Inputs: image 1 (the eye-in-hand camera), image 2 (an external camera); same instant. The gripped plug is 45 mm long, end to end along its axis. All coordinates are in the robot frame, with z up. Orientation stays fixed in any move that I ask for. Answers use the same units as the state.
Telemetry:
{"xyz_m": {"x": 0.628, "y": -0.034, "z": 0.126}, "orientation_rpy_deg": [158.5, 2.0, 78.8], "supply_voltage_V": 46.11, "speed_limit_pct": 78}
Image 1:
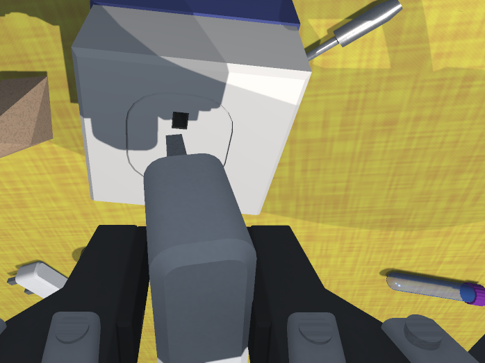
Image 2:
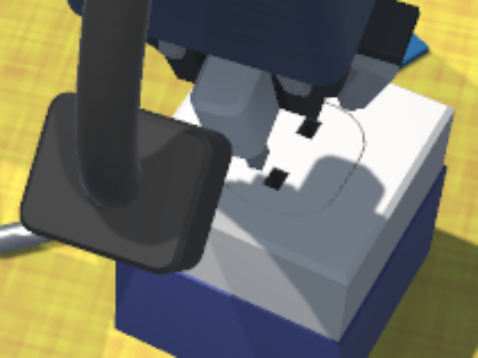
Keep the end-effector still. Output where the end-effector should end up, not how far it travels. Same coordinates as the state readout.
{"x": 0.628, "y": -0.034, "z": 0.126}

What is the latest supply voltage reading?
46.11 V
